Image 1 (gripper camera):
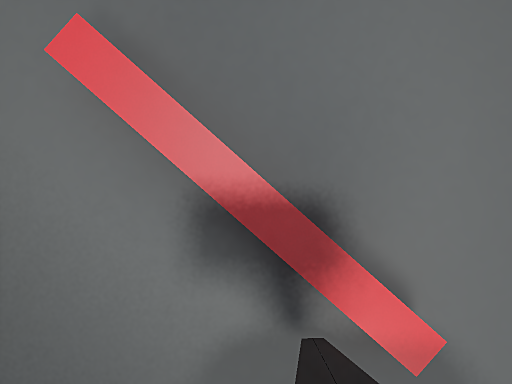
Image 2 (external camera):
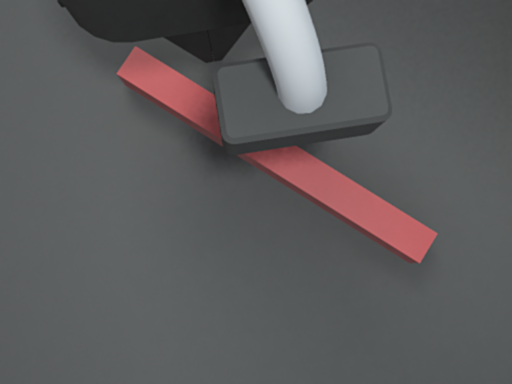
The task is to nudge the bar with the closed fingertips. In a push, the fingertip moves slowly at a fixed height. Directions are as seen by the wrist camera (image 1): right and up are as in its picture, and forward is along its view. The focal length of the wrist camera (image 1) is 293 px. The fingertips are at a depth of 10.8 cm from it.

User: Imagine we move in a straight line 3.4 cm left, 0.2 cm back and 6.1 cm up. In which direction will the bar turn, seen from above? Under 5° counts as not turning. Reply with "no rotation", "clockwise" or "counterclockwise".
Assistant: no rotation
